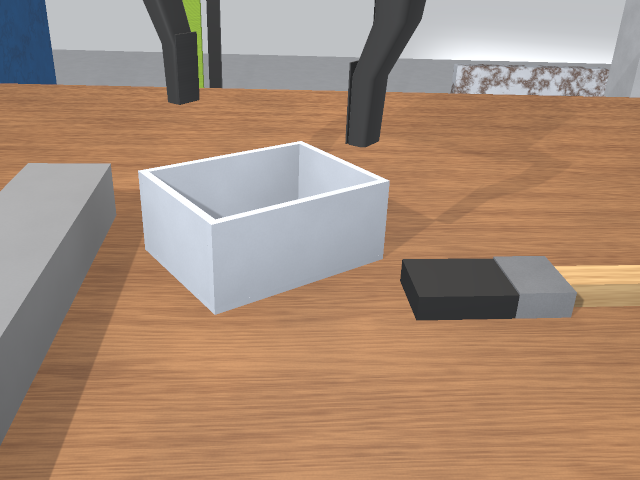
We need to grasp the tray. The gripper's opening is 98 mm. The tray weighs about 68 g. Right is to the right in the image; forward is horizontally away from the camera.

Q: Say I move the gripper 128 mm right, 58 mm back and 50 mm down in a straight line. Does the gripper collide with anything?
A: Yes
